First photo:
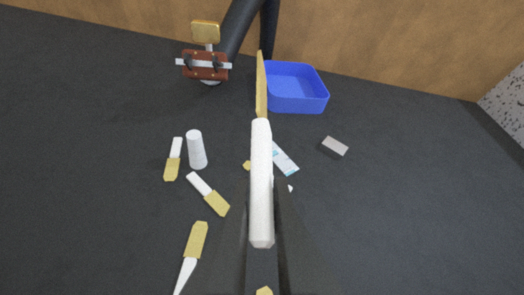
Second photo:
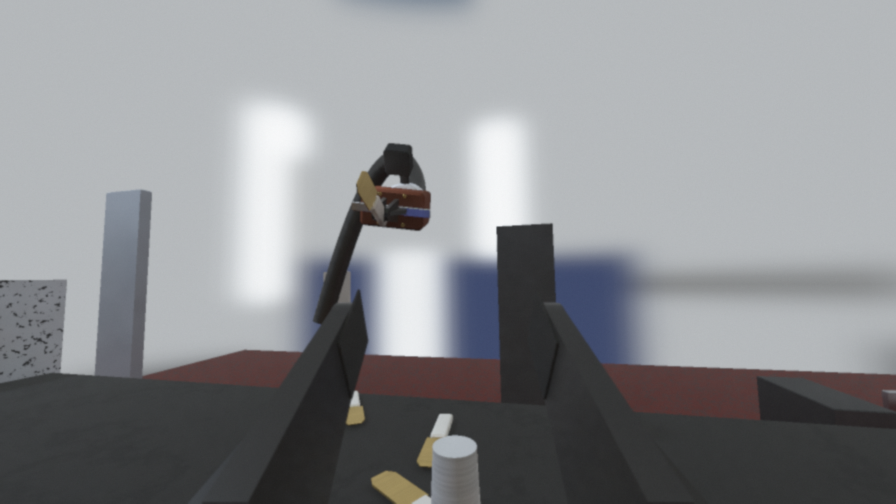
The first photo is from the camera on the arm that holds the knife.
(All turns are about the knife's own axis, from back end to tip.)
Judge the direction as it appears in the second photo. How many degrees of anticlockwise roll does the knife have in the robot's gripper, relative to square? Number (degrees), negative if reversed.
-10
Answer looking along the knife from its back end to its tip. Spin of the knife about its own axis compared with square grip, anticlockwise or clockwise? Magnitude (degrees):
10° anticlockwise
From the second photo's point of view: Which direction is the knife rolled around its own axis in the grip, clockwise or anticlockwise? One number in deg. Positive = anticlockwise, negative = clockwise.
-10
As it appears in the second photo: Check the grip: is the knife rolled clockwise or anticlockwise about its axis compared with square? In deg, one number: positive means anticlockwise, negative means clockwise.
-10
